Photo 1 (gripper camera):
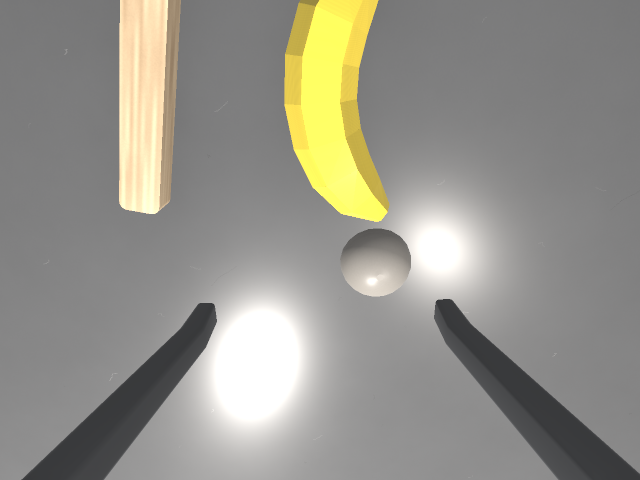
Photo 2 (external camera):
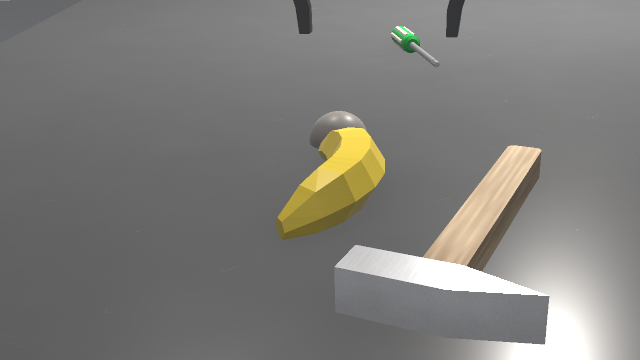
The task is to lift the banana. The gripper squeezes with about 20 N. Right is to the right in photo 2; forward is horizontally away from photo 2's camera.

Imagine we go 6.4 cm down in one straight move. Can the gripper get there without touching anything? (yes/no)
yes
